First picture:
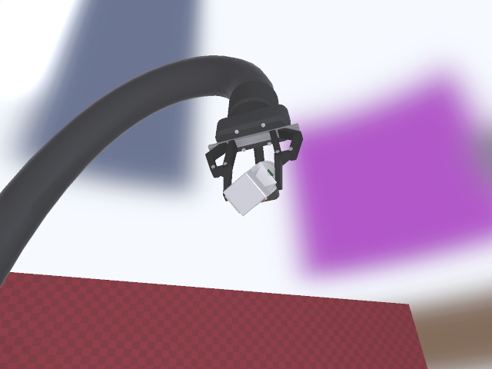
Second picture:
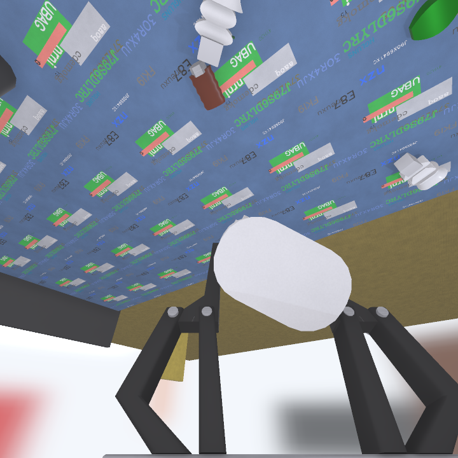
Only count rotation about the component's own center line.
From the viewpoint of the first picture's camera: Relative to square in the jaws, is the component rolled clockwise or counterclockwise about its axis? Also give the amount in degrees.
counterclockwise, 27.5 deg
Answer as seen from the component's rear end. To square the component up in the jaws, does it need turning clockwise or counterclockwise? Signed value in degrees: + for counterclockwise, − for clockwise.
27.5
